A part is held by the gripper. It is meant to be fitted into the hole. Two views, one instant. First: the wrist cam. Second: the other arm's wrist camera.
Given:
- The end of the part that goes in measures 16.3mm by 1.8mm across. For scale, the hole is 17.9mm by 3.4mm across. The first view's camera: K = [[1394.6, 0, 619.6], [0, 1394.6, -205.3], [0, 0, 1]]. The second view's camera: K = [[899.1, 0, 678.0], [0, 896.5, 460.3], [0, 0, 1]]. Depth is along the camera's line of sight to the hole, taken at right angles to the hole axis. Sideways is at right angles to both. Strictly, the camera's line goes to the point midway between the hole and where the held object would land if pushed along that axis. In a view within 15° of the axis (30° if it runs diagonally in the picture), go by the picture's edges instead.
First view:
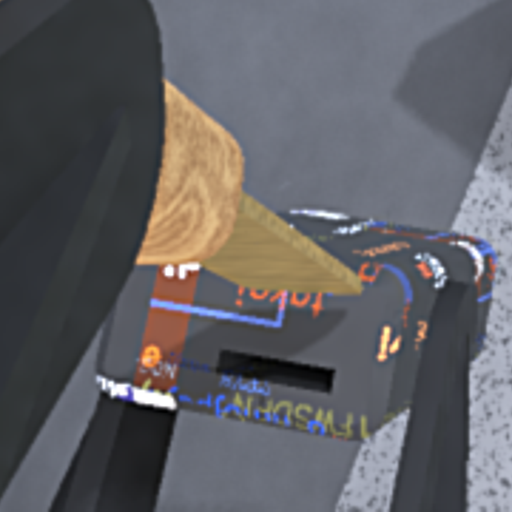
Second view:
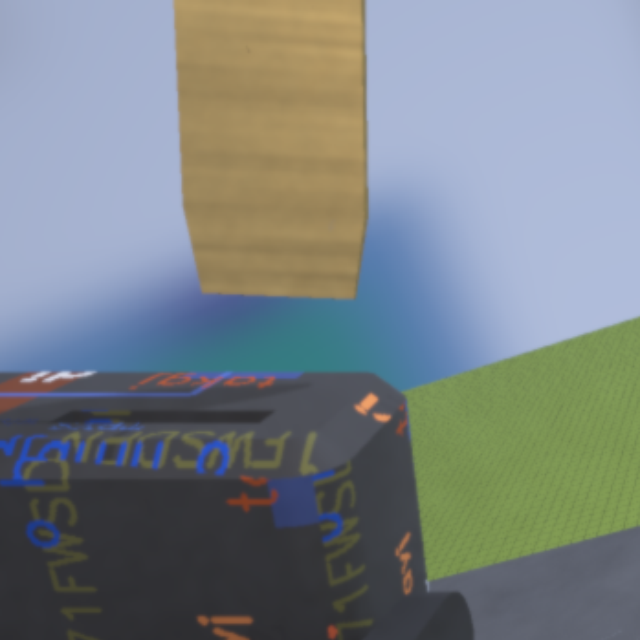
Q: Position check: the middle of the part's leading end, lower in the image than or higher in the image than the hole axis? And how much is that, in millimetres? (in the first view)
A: higher, 8.8 mm

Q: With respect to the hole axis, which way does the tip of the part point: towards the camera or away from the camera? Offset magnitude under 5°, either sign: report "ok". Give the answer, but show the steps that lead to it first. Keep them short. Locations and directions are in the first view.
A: Tip at (314, 289)
50 mm back along its center line: (216, 231)
If it were straight, that would be at (174, 332)
The difference has a component of 62.4 px towards the camera
At about 9.0 px/mm, that's 62.4 / 9.0 = 6.9 mm
Its tail end leans asin(6.9 / 50) = 8° that way, so its tip points away from the camera
=> away

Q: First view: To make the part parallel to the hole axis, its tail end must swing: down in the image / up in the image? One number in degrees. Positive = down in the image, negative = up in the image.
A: 10

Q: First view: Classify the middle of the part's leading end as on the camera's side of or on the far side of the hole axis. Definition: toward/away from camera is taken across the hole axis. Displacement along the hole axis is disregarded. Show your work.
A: The first view: tip at (314, 289), hole at (275, 371)
The second view: tip at (280, 296), hole at (164, 416)
Let g be the gap along the axis, d the offset away from the first view's camera, and s the offset downward in the first view
s ≈ -8.8 mm
In the first view it looks -8.5 mm out along the axis: 0.34 g + 0.94 d + 0.05 s = -8.5
In the second view it looks 9.8 mm out along the axis: 0.96 g + 0.01 d - 0.28 s = 9.8
Solving: g = 7.8 mm, d = -11.4 mm
=> camera's side

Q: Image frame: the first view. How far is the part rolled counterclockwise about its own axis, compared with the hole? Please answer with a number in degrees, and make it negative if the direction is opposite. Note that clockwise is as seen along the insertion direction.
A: 7
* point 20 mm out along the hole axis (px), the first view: (225, 393)
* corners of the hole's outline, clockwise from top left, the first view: (220, 348), (335, 369), (331, 393), (215, 373)
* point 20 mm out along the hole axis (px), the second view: (110, 173)
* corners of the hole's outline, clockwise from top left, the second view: (47, 423), (72, 410), (276, 410), (259, 423)
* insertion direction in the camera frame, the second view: [0.00, 0.93, 0.37]
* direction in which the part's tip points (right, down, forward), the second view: [-0.04, 0.99, 0.15]
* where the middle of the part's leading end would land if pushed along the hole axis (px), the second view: (292, 374)
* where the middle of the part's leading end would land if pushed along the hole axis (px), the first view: (330, 284)
